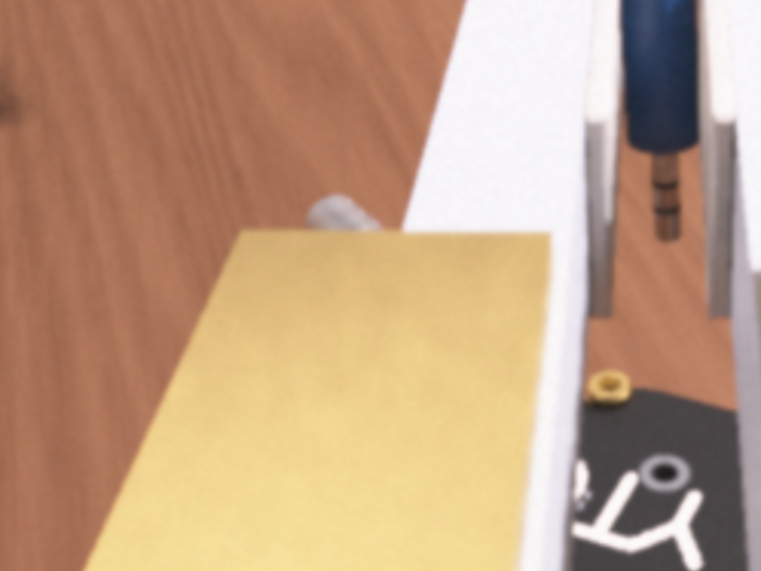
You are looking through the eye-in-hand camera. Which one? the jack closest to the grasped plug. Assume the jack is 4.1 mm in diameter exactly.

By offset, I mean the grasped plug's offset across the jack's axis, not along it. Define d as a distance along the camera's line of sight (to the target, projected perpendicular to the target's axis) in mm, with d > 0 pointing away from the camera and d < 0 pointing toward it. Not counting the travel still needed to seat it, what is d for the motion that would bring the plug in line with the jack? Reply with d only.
1
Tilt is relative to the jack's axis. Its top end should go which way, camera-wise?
Toward the camera.
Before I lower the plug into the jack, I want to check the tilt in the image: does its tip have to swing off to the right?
No
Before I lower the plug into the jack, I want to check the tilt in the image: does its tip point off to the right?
Yes
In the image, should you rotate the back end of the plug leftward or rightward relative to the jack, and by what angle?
Rightward, 2°
